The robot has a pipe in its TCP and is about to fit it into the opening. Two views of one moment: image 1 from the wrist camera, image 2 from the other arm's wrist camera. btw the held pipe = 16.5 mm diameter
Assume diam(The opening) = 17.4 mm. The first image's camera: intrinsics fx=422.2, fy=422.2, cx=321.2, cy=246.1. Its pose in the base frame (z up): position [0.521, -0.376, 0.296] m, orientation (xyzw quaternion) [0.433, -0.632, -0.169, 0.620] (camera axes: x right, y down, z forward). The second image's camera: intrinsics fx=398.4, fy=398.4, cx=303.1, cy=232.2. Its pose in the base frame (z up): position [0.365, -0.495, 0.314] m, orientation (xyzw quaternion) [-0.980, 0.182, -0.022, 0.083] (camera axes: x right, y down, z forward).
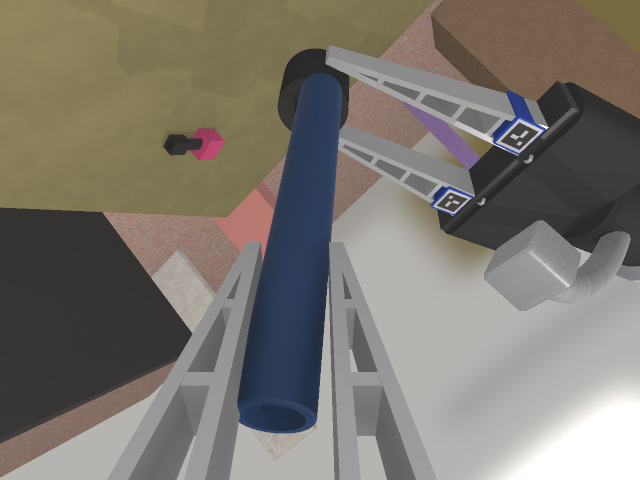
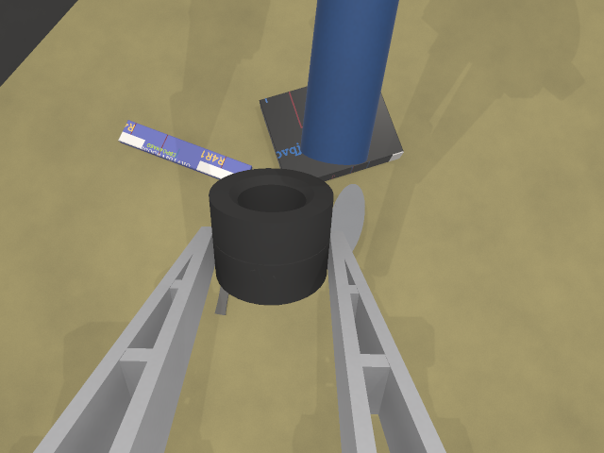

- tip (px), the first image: [321, 93]
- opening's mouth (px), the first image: [312, 110]
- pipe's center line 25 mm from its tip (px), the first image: [316, 127]
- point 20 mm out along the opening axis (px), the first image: [309, 138]
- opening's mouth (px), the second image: [272, 192]
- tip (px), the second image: [333, 153]
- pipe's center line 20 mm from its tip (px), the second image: [347, 65]
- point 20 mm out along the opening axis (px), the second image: [272, 111]
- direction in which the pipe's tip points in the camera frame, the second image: [-0.12, 0.87, 0.48]
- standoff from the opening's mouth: 10.1 mm
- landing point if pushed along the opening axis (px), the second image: [330, 190]
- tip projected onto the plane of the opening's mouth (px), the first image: [322, 79]
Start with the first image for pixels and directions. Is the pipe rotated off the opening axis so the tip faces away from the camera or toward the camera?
away
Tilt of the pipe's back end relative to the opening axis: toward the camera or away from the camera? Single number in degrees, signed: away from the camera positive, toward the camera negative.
-5
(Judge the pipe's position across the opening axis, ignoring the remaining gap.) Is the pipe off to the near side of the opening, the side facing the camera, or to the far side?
near
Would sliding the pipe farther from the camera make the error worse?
No
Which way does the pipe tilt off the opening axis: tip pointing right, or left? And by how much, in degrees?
1 degree right
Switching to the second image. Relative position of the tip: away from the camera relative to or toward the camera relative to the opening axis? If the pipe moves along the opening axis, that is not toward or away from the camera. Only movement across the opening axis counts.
away
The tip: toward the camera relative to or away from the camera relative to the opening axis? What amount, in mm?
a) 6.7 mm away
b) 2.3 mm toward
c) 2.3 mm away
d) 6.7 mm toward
c
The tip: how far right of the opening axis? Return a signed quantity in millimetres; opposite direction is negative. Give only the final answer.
14.9
